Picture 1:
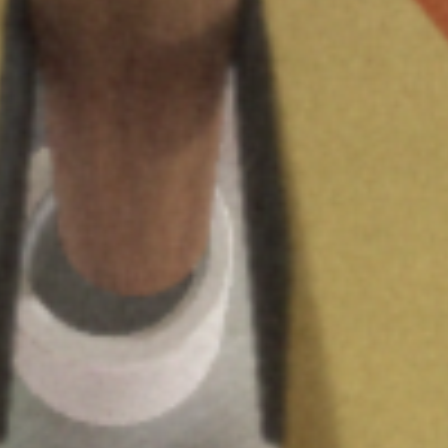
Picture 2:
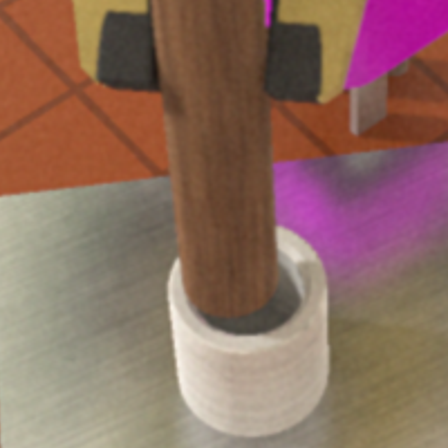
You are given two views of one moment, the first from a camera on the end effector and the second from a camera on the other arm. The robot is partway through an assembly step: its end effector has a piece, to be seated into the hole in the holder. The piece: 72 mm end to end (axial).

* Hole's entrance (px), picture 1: [110, 245]
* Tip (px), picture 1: [134, 219]
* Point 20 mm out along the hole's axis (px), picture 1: [107, 170]
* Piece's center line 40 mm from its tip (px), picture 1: [134, 39]
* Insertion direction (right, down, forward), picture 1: [0.00, 0.49, 0.87]
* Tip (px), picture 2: [230, 276]
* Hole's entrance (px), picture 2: [247, 284]
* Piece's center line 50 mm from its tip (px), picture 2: [211, 35]
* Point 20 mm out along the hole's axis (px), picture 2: [241, 197]
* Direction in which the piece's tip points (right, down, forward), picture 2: [0.01, 0.66, 0.76]
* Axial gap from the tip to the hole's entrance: 0.003 m
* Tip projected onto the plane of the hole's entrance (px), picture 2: [231, 290]
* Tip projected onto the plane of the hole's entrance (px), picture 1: [134, 231]
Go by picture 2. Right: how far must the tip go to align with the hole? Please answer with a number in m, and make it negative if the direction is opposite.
0.002
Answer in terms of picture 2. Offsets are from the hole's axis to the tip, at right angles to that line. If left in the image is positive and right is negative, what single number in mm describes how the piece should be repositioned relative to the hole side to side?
-2 mm
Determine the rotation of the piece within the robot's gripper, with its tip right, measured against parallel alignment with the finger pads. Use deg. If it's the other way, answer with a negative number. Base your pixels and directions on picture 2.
0
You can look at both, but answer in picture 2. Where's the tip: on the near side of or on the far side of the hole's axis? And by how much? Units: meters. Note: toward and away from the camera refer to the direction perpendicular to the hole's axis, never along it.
Near side, 0.001 m
